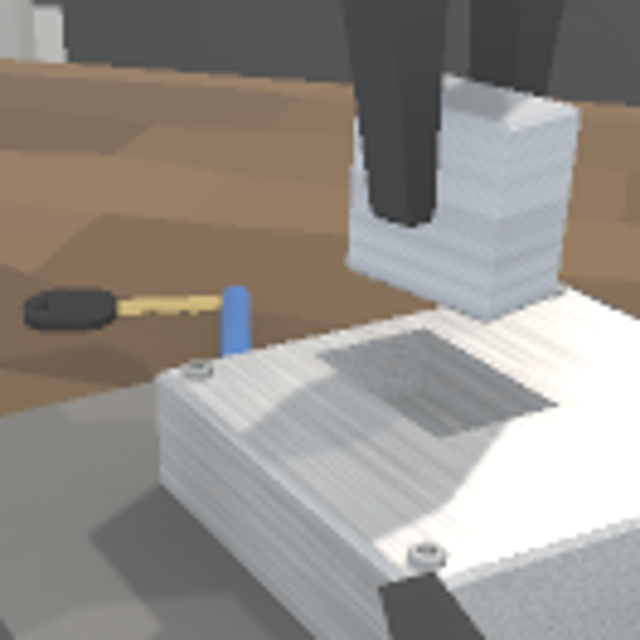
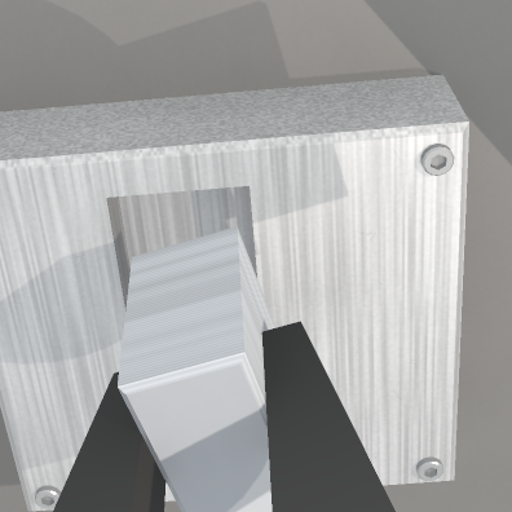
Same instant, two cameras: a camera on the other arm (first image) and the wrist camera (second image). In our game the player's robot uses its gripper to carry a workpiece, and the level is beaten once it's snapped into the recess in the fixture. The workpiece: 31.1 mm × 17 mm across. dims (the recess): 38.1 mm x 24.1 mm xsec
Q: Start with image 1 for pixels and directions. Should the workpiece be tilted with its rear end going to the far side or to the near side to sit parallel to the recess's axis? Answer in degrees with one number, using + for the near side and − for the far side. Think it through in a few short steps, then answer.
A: If it were straight, the workpiece would be seen about 69° from end-on
It's seen about 68° from end-on
Its rear end leans 69 - 68 = 1° to the near side, so its leading end points to the far side
Answer: -1

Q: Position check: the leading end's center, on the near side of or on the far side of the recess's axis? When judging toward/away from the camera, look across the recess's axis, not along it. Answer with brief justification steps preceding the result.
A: Image 1: leading end at (448, 285), recess at (431, 378)
Image 2: leading end at (216, 315), recess at (189, 286)
Let g be the gap along the axis, d the offset away from image 1's camera, and s the offset to the right in image 1
s ≈ 1.9 mm
In image 1 it looks 15.8 mm out along the axis: 0.91 g + 0.42 d = 15.8
In image 2 it looks 4.4 mm out along the axis: 0.55 g - 0.73 d + 0.4 s = 4.4
Solving: g = 14.6 mm, d = 6.0 mm
Answer: far side

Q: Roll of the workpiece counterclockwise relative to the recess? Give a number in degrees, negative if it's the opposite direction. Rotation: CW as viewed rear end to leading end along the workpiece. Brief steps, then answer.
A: Across its leading end, its midline runs from (385, 261) to (516, 311)
Matched to the recess, that would run from (399, 257) to (501, 316)
So it's rolled about 13° counterclockwise
Answer: 13

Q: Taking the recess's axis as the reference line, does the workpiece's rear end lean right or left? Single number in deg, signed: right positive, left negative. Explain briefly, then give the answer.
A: Leading end at (448, 285)
30 mm back along its center line: (465, 107)
If it were straight, that would be at (460, 106)
The difference has a component of 5.1 px right
At about 6.44 px/mm, that's 5.1 / 6.44 = 0.8 mm
Its rear end leans asin(0.8 / 30) = 2° that way, so its leading end points left
Answer: 2
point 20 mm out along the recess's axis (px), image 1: (437, 267)
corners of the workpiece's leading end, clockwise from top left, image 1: (354, 271), (414, 251), (546, 299), (486, 323)
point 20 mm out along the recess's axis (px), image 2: (186, 356)
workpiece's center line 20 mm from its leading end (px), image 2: (218, 398)
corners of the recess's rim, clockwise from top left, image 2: (106, 197), (249, 185), (265, 366), (136, 376)
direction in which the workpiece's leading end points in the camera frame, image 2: [-0.03, -0.52, 0.85]
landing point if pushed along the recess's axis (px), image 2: (216, 266)
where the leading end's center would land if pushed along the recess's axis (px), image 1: (442, 364)

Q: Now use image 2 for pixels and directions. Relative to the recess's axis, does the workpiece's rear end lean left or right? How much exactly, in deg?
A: 1° right

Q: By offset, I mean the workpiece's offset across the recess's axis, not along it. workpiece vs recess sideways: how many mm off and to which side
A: 4.6 mm, right

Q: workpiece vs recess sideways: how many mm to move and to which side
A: 4.6 mm, left
